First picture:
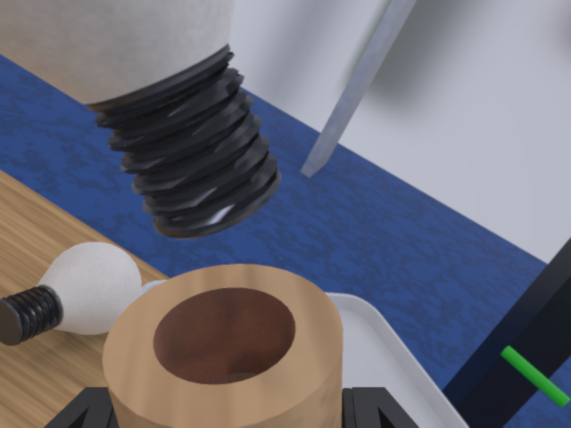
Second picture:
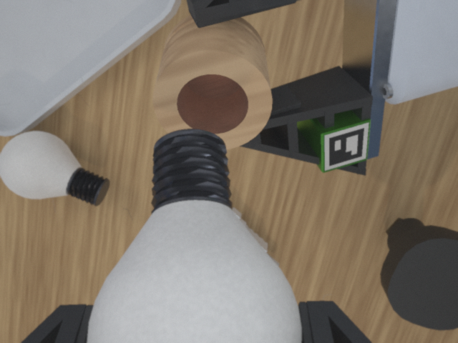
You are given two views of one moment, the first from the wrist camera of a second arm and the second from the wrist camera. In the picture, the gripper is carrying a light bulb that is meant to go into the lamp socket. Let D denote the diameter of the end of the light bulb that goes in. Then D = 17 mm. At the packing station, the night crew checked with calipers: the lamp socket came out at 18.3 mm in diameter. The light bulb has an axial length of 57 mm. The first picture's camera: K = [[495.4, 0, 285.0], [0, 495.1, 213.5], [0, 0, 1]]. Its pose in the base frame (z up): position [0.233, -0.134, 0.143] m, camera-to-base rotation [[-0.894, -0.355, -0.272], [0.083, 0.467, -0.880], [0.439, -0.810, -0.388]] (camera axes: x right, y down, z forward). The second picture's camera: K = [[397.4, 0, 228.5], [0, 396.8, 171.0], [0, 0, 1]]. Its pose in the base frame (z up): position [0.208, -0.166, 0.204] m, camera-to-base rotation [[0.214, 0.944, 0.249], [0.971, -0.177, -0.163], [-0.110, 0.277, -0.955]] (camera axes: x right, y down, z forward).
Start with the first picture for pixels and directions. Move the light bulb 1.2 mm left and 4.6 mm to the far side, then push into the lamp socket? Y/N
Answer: No. That move goes the wrong way. Swing the light bulb's back end 17 degrees right, pivoting on its leading end. Shift the light bulb 1.2 mm left and 4.6 mm to the near side. Then slide it straight in.
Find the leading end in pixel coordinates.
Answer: (219, 201)
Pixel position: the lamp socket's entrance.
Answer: (225, 330)
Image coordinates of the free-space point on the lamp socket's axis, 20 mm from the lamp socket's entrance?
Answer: (207, 190)
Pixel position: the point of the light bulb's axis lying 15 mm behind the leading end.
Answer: (164, 85)
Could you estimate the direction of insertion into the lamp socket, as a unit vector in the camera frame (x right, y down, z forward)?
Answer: [0.04, 0.88, 0.47]
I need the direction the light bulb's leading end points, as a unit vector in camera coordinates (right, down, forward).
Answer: [0.34, 0.82, 0.47]
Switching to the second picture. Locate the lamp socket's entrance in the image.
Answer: (212, 105)
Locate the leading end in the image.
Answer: (190, 148)
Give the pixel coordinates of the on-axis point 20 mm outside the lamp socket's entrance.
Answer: (210, 158)
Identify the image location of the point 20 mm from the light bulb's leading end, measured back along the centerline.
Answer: (193, 231)
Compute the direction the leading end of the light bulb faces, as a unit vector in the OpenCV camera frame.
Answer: [-0.08, -0.87, 0.49]
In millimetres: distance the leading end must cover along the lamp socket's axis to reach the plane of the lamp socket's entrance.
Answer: 16.3 mm
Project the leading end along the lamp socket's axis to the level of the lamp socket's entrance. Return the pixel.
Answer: (194, 107)
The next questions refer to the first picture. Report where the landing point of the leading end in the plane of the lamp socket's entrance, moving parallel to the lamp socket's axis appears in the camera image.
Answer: (231, 306)
